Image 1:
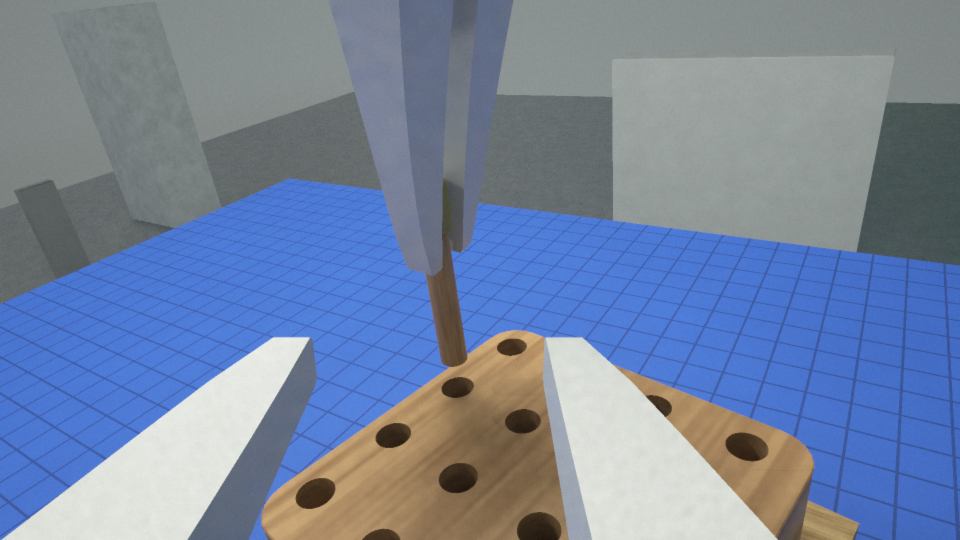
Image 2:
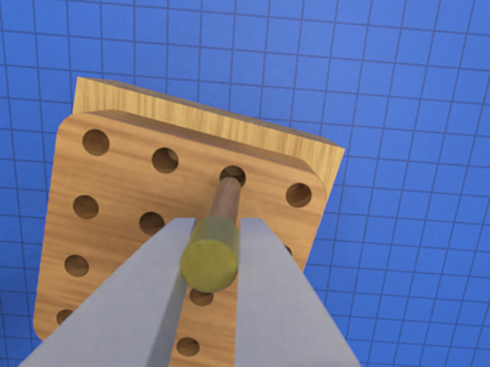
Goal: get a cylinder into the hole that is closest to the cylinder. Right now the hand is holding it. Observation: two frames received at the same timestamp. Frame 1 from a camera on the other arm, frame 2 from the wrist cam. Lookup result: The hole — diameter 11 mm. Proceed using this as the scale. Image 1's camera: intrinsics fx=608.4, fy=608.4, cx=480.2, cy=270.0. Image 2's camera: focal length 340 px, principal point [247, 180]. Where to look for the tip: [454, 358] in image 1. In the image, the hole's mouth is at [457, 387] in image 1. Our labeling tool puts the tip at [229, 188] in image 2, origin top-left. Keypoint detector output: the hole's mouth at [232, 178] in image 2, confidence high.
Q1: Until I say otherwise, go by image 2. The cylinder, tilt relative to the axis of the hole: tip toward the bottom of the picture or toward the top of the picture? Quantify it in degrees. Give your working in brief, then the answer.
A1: Tip at [229, 188]
50 mm back along its center line: [214, 245]
If it were straight, that would be at [216, 246]
The difference has a component of 1.3 px toward the top of the picture
At about 3.97 px/mm, that's 1.3 / 3.97 = 0.3 mm
Its rear end leans asin(0.3 / 50) = 0° that way
So: 0 deg
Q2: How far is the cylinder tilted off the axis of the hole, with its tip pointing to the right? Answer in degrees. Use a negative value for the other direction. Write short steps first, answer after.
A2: Tip at [229, 188]
50 mm back along its center line: [214, 245]
If it were straight, that would be at [216, 246]
The difference has a component of 2.3 px to the left
At about 4.31 px/mm, that's 2.3 / 4.31 = 0.5 mm
Its rear end leans asin(0.5 / 50) = 1° that way, so its tip points to the right
So: 1
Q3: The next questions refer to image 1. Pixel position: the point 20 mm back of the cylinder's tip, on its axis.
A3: [445, 306]
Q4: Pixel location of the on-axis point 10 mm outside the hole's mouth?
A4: [453, 362]
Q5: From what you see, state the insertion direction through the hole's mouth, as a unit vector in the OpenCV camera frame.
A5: [0.11, 0.88, 0.46]
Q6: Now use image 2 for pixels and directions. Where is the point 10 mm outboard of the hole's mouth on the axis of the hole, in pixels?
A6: [231, 184]
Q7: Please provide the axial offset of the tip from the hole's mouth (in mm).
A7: 12.4 mm
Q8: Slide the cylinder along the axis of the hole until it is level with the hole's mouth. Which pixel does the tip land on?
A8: [231, 180]
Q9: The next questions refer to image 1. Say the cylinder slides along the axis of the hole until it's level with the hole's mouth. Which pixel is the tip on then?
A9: [458, 389]
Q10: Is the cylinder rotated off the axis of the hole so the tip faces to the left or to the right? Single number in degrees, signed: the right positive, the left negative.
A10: 1
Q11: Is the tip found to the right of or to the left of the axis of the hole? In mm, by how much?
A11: right, 0.3 mm
